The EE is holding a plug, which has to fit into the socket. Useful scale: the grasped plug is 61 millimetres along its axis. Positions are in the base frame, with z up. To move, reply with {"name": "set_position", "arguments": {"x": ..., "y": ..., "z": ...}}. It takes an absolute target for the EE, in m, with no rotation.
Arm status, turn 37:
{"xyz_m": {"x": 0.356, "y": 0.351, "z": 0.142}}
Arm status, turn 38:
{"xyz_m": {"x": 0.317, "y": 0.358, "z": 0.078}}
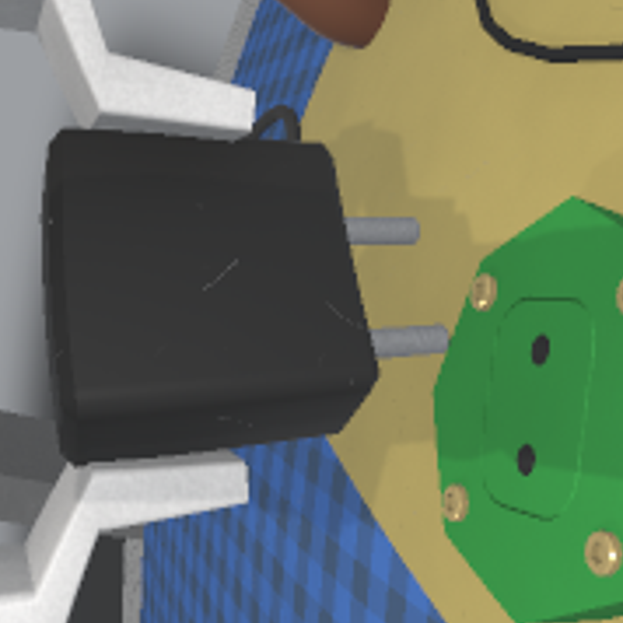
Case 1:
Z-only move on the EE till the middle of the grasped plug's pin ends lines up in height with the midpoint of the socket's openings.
{"name": "set_position", "arguments": {"x": 0.317, "y": 0.358, "z": 0.054}}

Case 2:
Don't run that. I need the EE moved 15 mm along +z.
{"name": "set_position", "arguments": {"x": 0.317, "y": 0.358, "z": 0.093}}
